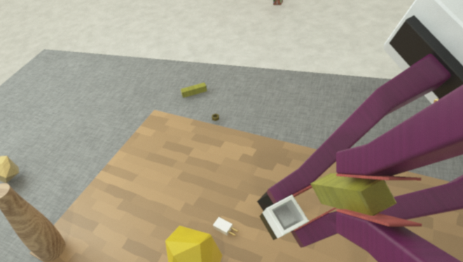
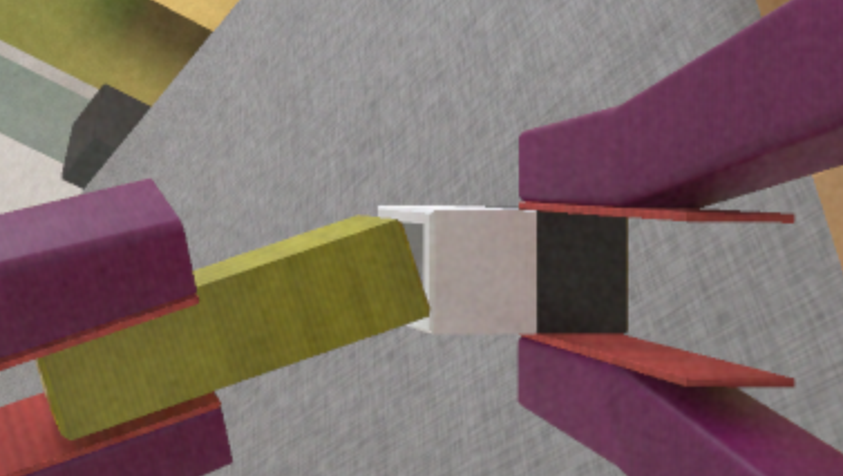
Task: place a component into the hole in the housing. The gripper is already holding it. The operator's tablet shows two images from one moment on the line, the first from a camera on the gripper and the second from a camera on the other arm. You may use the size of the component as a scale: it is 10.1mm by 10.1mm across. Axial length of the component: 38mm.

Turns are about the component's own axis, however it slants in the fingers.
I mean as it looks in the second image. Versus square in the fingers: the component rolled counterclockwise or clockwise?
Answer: counterclockwise

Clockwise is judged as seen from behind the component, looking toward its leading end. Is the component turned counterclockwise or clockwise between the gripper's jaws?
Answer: counterclockwise
